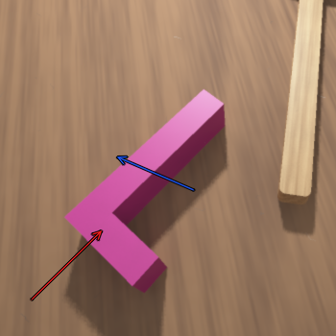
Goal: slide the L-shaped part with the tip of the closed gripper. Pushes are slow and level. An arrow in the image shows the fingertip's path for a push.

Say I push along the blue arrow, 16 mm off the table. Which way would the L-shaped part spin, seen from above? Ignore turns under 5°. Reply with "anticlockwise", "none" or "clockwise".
anticlockwise

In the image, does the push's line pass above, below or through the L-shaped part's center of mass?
Above it

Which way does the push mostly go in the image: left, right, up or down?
left

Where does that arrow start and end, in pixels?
From (193, 189) to (118, 157)
